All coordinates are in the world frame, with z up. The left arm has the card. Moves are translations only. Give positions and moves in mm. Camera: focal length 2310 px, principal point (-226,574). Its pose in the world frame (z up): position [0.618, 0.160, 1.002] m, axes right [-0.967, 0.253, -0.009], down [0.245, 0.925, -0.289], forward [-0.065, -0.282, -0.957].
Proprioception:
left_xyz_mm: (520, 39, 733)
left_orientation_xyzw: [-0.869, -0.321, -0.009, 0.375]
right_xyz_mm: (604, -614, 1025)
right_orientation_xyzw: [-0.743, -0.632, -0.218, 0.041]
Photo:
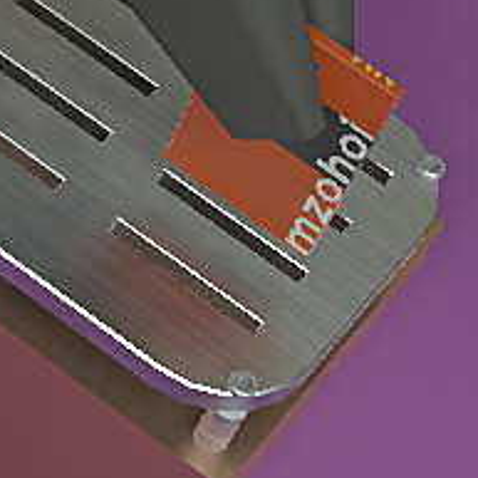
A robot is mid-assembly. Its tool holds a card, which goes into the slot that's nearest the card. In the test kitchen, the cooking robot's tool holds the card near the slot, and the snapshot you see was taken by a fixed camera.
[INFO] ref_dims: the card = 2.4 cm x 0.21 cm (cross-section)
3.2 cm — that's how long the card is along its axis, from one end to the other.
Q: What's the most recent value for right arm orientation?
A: [-0.743, -0.632, -0.218, 0.041]
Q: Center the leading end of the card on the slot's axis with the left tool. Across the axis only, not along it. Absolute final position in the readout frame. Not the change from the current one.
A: (518, 38, 732)
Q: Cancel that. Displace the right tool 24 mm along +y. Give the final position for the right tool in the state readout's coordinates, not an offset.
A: (604, -590, 1025)
